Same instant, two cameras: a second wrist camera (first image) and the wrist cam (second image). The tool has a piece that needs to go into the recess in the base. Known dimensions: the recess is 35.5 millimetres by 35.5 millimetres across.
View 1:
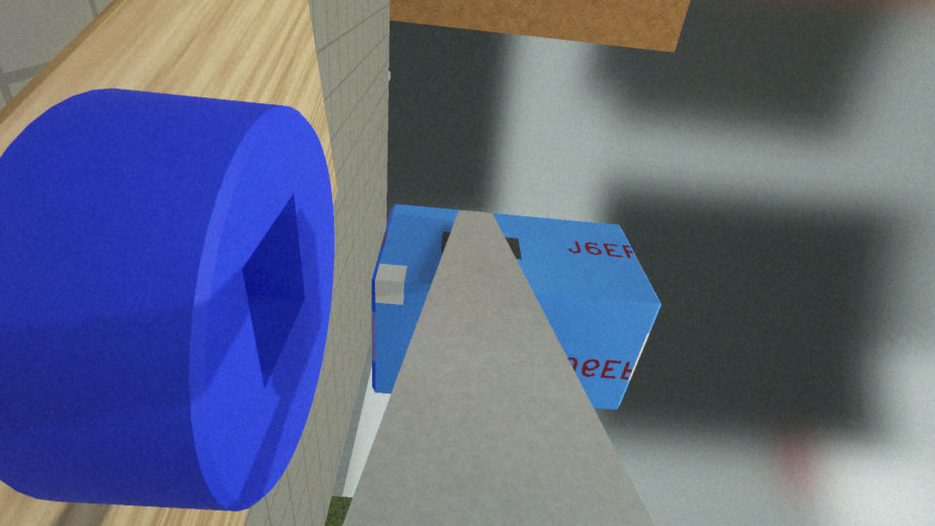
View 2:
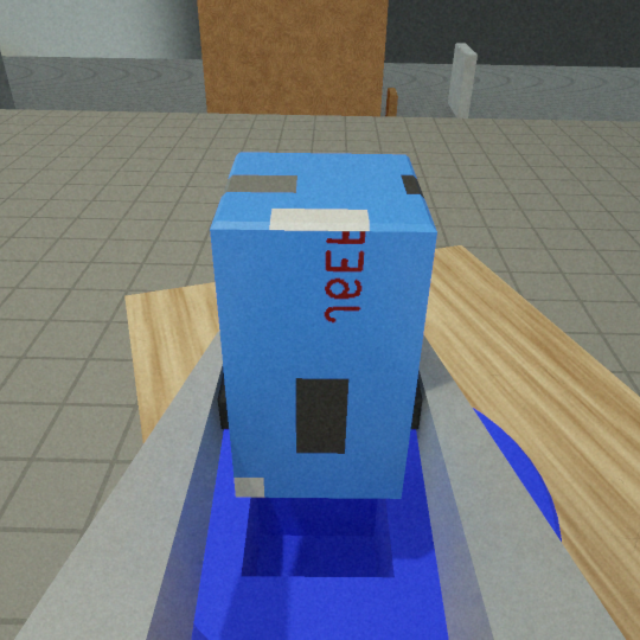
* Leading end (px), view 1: (382, 294)
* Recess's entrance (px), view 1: (279, 287)
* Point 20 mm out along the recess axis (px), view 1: (359, 293)
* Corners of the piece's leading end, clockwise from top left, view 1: (391, 208), (389, 304), (372, 387), (371, 280)
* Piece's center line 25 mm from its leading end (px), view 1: (479, 302)
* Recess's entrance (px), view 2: (318, 513)
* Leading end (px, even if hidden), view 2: (318, 441)
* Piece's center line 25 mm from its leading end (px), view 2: (320, 355)
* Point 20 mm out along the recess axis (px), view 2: (319, 458)
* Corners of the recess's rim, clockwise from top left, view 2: (254, 460), (381, 461), (394, 577), (240, 576)
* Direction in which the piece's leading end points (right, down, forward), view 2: [-0.01, 0.83, 0.56]
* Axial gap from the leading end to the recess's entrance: 25.6 mm
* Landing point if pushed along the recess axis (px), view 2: (317, 513)
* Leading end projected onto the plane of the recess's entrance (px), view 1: (279, 286)
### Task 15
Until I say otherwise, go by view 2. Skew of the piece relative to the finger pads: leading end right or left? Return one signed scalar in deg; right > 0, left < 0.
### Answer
-0.8
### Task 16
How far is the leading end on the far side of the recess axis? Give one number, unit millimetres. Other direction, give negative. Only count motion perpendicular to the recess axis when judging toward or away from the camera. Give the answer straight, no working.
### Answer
0.1
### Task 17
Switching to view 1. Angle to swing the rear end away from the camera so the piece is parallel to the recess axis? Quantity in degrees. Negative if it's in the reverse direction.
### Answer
-0.1
